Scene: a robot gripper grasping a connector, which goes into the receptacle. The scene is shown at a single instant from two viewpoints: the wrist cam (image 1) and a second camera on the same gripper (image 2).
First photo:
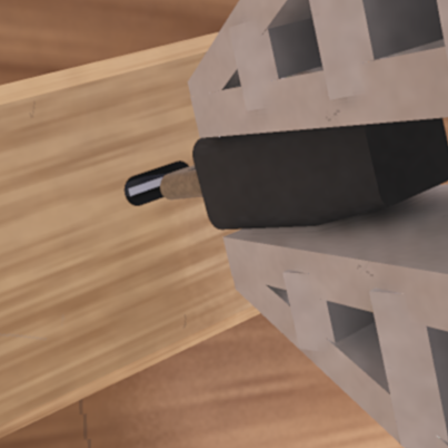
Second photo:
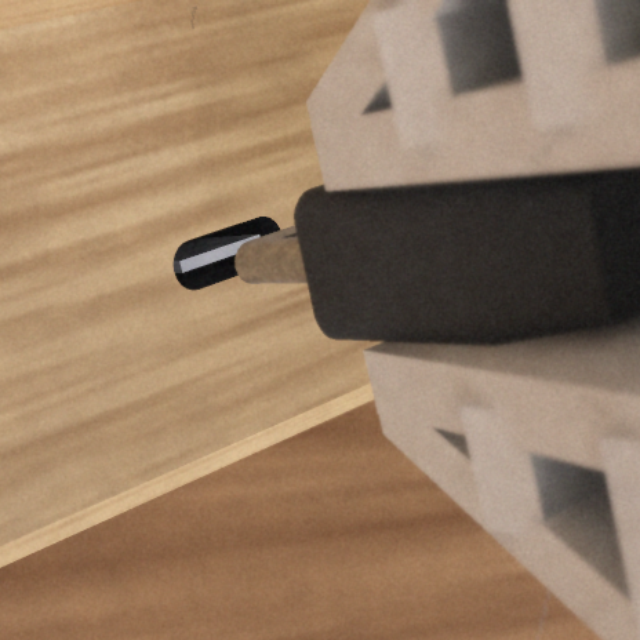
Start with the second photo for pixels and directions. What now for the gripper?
It's lined up and straight, so slide it straight in.
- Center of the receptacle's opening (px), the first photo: (159,183)
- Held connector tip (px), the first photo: (192,179)
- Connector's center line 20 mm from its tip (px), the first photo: (361,156)
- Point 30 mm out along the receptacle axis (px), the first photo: (417,150)
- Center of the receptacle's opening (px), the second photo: (229,252)
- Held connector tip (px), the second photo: (285,249)
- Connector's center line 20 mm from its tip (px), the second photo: (574,235)
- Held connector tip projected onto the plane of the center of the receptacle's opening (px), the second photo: (229,252)
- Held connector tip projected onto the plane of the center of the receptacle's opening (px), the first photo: (159,183)
